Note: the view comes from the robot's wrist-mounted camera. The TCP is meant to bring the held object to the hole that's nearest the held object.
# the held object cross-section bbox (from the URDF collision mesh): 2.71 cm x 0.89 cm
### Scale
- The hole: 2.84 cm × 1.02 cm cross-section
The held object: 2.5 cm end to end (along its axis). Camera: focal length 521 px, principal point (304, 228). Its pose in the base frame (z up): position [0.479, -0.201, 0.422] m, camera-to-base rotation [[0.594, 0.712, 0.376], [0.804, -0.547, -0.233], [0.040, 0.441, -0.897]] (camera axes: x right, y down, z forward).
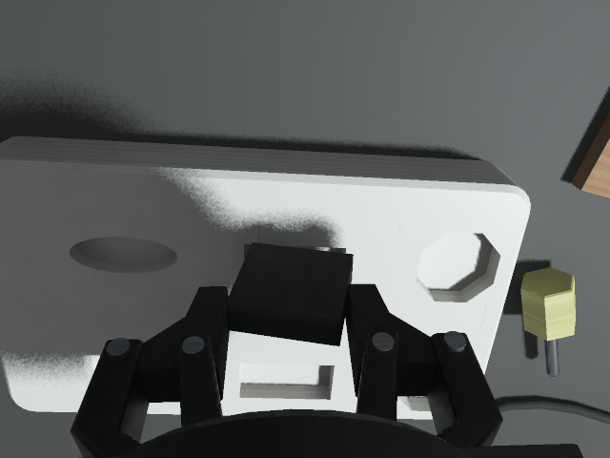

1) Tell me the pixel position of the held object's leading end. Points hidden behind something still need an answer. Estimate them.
(302, 258)

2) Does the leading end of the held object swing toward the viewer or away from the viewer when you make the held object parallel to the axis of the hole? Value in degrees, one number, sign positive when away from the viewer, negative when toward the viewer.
11

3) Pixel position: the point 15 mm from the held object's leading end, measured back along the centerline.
(290, 298)

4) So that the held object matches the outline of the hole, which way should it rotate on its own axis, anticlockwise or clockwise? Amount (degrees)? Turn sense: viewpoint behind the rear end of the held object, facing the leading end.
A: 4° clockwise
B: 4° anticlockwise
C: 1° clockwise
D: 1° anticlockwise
A

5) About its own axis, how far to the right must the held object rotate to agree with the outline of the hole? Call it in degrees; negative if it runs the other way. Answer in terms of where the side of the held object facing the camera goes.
4

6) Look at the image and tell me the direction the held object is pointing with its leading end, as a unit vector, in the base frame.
[-0.02, 0.30, -0.95]

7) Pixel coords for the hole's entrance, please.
(294, 262)

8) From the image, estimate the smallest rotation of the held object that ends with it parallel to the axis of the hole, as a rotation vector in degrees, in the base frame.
[-18, -1, 0]

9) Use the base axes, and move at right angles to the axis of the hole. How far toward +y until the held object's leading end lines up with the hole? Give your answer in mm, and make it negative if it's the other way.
-4.3

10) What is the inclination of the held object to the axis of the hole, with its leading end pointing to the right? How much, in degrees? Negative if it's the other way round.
14

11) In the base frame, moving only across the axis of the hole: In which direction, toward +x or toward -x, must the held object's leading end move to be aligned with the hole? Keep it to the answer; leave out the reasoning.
+x

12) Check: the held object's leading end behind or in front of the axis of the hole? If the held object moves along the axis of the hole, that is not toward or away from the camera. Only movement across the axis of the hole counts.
In front

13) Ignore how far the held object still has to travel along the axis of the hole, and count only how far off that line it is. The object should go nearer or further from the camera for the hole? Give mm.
Further, 4.1 mm.

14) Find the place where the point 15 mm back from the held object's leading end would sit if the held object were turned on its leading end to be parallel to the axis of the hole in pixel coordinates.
(305, 289)

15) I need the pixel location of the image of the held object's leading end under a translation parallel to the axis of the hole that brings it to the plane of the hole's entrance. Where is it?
(302, 248)
